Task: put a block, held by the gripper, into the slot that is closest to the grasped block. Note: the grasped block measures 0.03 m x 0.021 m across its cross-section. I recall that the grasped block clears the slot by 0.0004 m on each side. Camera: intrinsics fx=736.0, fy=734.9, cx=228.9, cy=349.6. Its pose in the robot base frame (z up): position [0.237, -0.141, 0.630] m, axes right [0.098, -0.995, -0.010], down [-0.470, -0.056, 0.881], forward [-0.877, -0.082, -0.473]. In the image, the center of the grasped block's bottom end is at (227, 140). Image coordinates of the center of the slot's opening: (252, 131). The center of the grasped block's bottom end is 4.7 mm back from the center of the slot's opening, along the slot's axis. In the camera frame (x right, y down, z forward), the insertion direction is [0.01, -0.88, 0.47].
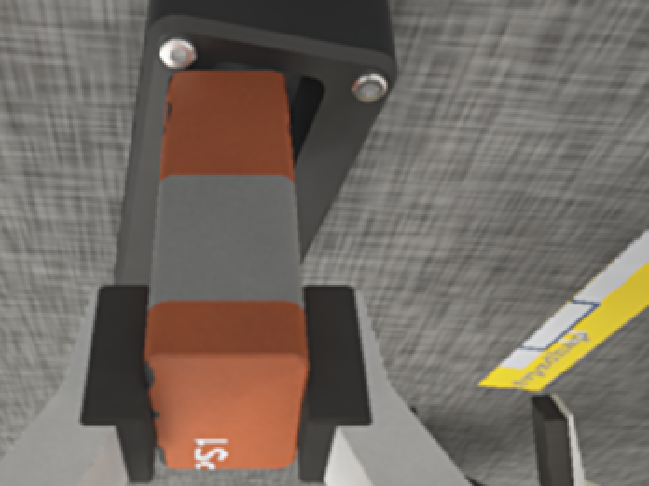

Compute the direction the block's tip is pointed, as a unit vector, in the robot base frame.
[-0.15, 0.00, -0.99]
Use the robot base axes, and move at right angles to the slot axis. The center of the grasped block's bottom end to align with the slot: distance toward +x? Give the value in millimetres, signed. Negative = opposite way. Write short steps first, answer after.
Move to the right ≈ 4.9 mm, along [0.11, -0.99, 0.00]
Move away from the viewer ≈ 2.5 mm, along [-0.99, -0.11, 0.00]
x: 4.9 × 0.11 + 2.5 × -0.99 = -1.9 mm
Answer: -1.9
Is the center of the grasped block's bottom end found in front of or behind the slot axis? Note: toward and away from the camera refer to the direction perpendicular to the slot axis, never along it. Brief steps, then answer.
Tip at (227, 140), slot at (252, 131)
Gap along the axis ≈ 4.7 mm
Pushed straight in, it lands at (227, 122)
Its miss has a component of 9.5 px toward the viewer
Scale that way ≈ 3.79 px/mm
Offset = 9.5 / 3.79 = 2.5 mm
Answer: In front
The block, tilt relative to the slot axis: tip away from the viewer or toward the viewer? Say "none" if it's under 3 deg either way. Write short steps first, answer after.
If it were straight, the block would be seen about 46° from end-on
It's seen about 37° from end-on
Its rear end leans 46 - 37 = 9° toward the viewer, so its tip points away from the viewer
Answer: Away
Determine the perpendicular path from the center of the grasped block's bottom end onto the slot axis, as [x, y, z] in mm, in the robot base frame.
[-2.0, -5.1, 0.0]
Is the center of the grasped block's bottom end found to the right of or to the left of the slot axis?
Left
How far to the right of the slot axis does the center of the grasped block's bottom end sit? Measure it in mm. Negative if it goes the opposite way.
-4.9
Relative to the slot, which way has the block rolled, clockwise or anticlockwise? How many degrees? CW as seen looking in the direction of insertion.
Anticlockwise, 12 deg
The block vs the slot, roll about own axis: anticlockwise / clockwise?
Anticlockwise
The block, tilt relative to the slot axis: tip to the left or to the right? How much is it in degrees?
Left, 1 deg
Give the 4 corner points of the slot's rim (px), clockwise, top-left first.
(212, 59), (330, 80), (284, 190), (185, 175)
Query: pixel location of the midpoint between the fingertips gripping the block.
(226, 321)
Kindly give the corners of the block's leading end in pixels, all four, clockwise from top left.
(169, 71), (284, 71), (276, 198), (178, 198)
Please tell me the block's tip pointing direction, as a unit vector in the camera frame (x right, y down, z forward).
[0.00, -0.80, 0.60]
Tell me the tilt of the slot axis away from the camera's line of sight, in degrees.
45 deg
